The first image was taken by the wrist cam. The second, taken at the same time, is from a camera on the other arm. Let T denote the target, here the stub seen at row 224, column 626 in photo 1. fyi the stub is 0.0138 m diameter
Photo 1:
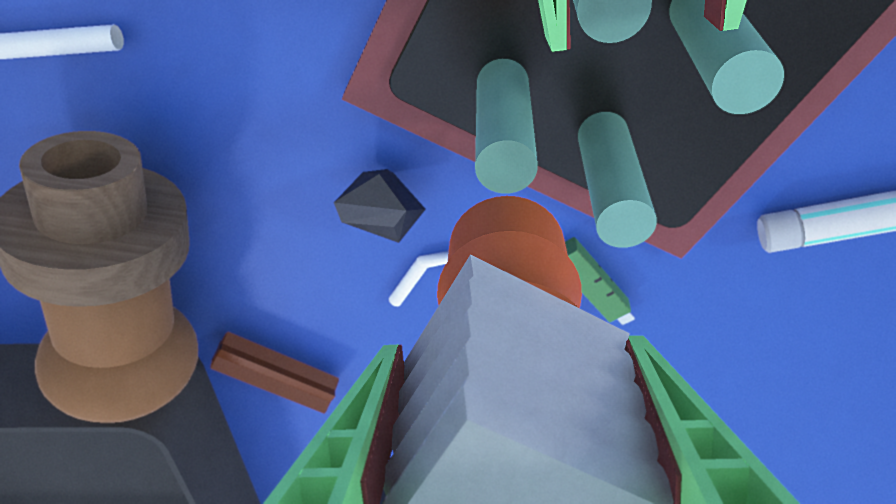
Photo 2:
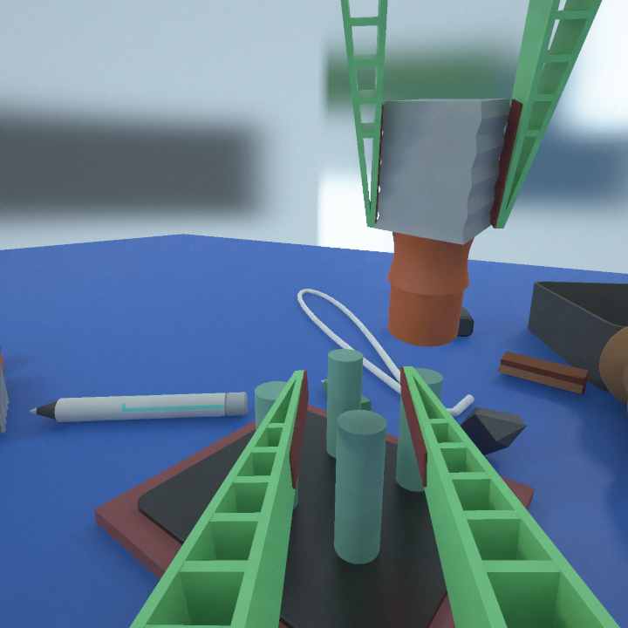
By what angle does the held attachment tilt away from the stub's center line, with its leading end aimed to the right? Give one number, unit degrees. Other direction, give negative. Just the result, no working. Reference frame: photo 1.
-2
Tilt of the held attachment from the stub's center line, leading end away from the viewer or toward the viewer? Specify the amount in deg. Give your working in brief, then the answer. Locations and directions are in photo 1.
Leading end at (506, 248)
50 mm back along its center line: (513, 394)
If it were straight, that would be at (513, 440)
The difference has a component of 40.6 px toward the viewer
At about 4.05 px/mm, that's 40.6 / 4.05 = 10.0 mm
Its tail end leans asin(10.0 / 50) = 12° that way, so its leading end points away from the viewer
Answer: 12° away
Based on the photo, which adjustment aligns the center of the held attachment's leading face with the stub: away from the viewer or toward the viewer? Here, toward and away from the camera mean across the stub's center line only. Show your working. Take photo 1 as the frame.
Photo 1: leading end at (506, 248), stub at (626, 224)
Photo 2: leading end at (422, 329), stub at (345, 355)
Let g be the gap along the axis, d the offset away from photo 1's camera, and s the offset to the right in photo 1
s ≈ -27.0 mm
In photo 1 it looks -1.4 mm out along the axis: 0.62 g + 0.78 d + 0.1 s = -1.4
In photo 2 it looks 10.4 mm out along the axis: 0.93 g + 0.35 d - 0.04 s = 10.4
Solving: g = 13.4 mm, d = -9.0 mm
Answer: Away
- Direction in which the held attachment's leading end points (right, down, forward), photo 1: [0.05, -0.46, 0.89]
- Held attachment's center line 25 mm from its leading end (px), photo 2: (429, 265)
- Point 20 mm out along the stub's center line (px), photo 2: (346, 305)
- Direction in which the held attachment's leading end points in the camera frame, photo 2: [0.02, 0.89, 0.46]
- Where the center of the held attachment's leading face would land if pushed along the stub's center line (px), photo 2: (419, 362)
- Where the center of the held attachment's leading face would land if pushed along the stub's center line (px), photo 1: (505, 212)
